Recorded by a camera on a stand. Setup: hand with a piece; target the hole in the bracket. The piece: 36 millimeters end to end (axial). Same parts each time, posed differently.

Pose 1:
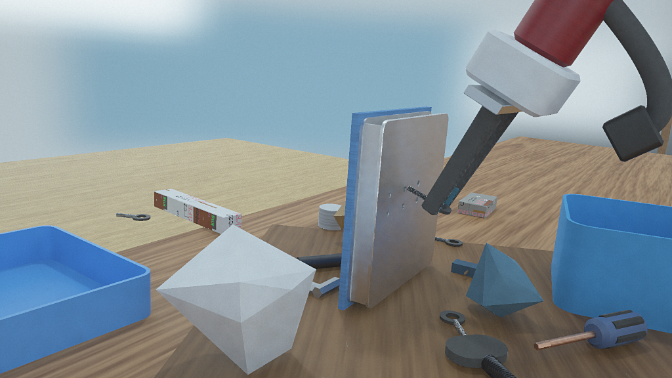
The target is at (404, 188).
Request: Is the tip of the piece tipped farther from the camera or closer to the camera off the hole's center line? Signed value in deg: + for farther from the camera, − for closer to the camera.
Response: -5

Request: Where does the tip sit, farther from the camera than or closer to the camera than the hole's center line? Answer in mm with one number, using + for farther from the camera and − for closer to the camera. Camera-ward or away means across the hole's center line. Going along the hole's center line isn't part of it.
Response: +5

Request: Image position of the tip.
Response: (408, 187)

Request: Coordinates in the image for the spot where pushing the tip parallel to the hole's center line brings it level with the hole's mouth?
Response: (407, 187)

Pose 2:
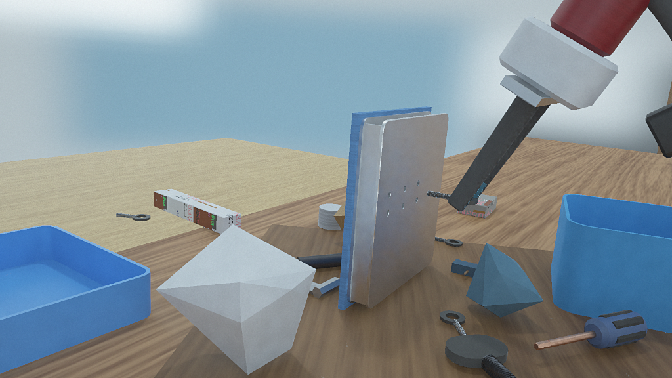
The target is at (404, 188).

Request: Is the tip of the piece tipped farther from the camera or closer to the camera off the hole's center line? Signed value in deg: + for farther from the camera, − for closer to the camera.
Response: 0

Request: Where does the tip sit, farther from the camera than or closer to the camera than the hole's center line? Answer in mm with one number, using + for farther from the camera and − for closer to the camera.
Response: 0

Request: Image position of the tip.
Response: (428, 193)

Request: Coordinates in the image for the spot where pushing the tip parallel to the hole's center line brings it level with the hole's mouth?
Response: (404, 188)

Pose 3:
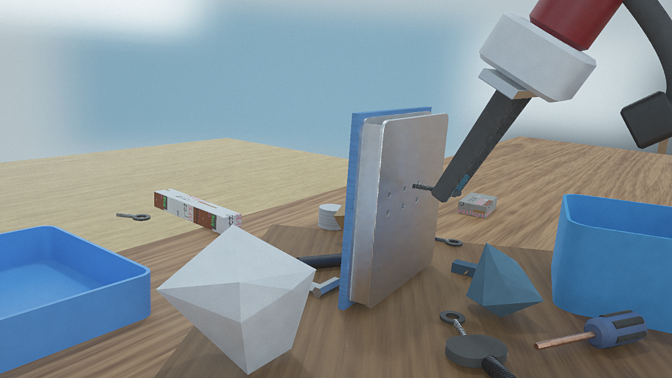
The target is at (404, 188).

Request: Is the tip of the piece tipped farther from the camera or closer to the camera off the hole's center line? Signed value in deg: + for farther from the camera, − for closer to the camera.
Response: 0

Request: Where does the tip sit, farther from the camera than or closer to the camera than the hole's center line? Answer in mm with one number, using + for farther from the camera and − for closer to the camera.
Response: +2

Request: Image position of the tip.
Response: (412, 185)

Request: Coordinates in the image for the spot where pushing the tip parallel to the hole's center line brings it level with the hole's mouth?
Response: (406, 184)

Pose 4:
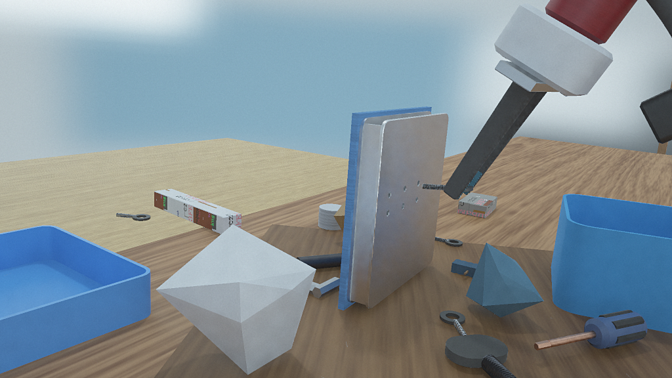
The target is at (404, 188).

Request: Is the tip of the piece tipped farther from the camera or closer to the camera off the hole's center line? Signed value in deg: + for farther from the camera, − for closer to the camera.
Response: +2

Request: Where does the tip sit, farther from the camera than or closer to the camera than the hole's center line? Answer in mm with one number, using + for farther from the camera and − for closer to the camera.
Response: -1

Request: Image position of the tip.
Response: (423, 186)

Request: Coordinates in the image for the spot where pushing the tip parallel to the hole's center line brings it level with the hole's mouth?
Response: (405, 183)

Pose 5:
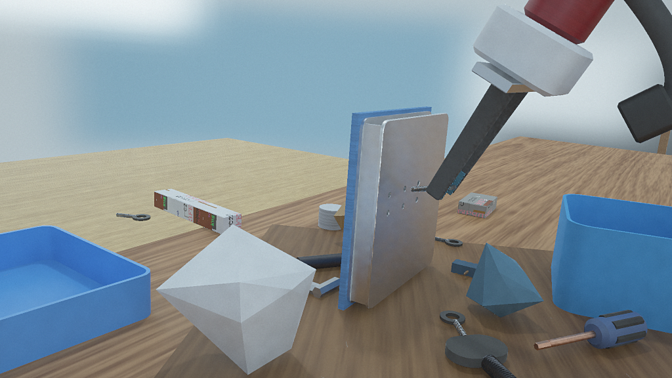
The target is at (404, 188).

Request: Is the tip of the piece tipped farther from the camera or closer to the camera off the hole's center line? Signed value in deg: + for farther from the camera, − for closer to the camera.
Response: +19

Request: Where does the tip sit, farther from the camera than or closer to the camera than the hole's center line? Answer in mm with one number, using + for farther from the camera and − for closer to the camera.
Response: +2

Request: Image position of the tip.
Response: (412, 189)

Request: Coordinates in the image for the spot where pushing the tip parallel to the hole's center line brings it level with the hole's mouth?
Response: (406, 188)
